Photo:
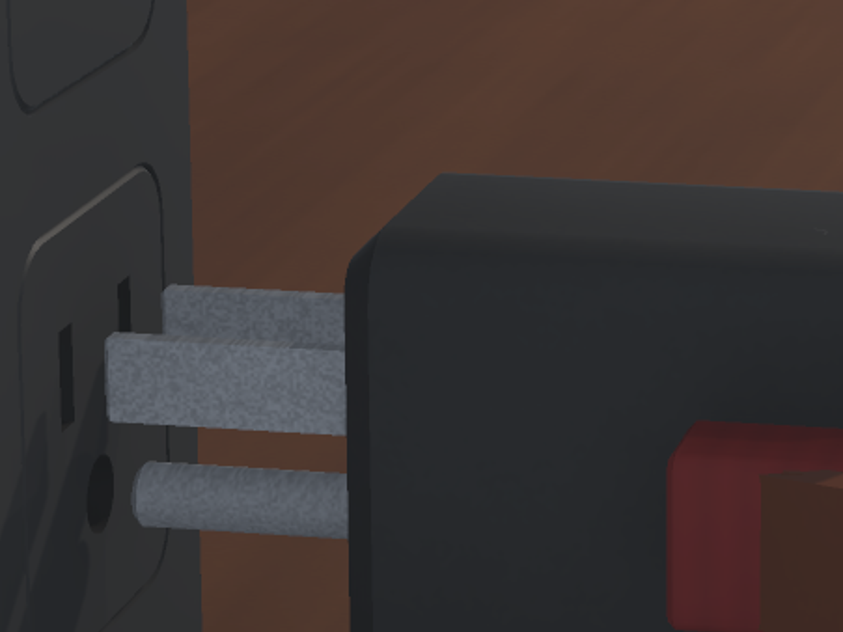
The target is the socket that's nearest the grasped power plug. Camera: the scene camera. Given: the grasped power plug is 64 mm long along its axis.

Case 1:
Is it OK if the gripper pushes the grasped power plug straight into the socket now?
Yes. It's lined up and straight, so guide it straight in.
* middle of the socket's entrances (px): (98, 418)
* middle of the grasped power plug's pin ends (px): (137, 417)
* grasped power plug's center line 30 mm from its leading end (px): (531, 441)
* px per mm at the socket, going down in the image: 13.6
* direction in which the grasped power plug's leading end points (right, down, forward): [-0.99, -0.04, 0.16]
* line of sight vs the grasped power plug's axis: 71°
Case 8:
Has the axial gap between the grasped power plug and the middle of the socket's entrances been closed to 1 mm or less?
no
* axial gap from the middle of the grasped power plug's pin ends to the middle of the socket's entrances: 3 mm
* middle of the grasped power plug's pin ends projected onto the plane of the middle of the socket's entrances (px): (100, 415)
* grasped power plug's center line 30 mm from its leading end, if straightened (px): (531, 441)
